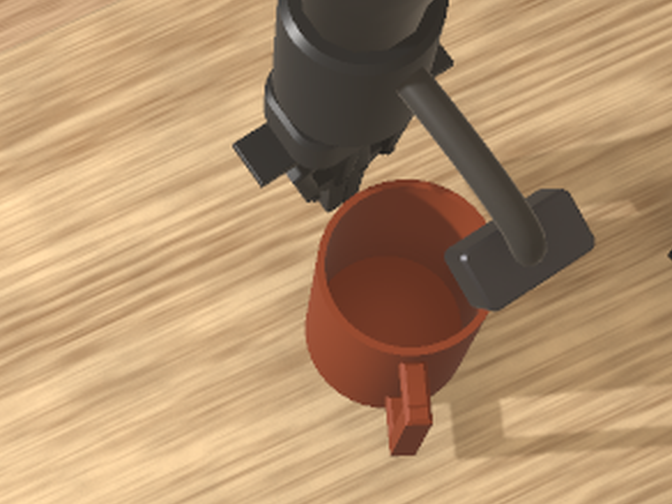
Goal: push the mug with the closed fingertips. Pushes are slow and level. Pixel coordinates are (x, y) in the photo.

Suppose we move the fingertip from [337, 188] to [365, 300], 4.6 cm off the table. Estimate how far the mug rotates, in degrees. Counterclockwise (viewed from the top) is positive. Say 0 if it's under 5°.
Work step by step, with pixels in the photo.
In the photo, it goes mostly down.
The center of mass is at [396, 316].
The push's line passes left of the center of mass.
Pushing down, left of the center of mass, turns it counterclockwise.
Answer: 15
